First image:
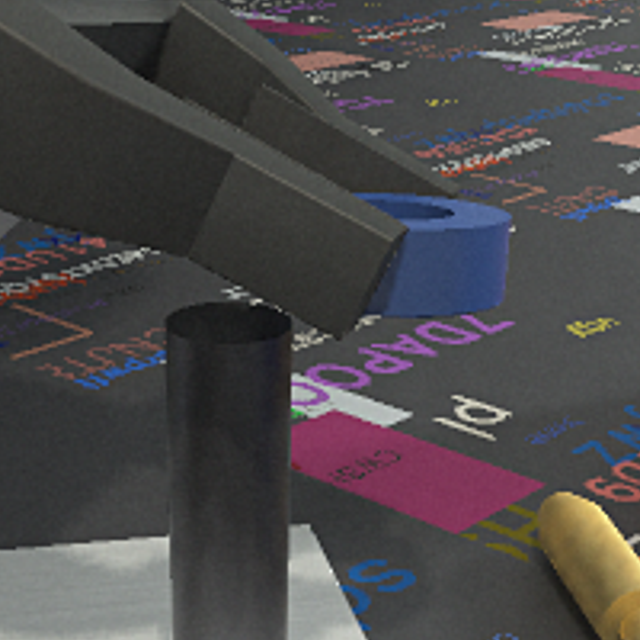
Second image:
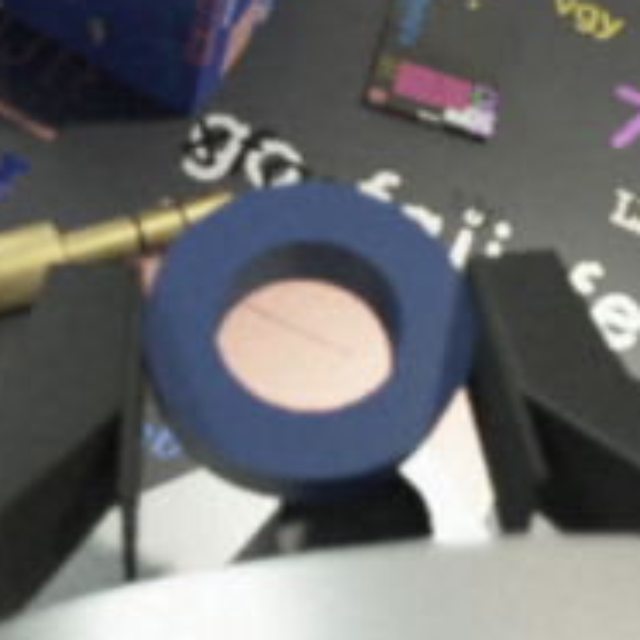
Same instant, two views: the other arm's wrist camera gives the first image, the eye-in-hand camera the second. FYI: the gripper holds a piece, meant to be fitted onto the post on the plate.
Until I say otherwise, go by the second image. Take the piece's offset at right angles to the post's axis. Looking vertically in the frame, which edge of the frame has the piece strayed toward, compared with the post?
The top edge
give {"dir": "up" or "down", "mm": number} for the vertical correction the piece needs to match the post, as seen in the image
{"dir": "down", "mm": 17.3}
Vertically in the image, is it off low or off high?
High
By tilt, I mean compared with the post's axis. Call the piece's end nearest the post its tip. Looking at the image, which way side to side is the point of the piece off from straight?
Right
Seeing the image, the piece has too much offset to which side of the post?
The left
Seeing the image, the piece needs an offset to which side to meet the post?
The right
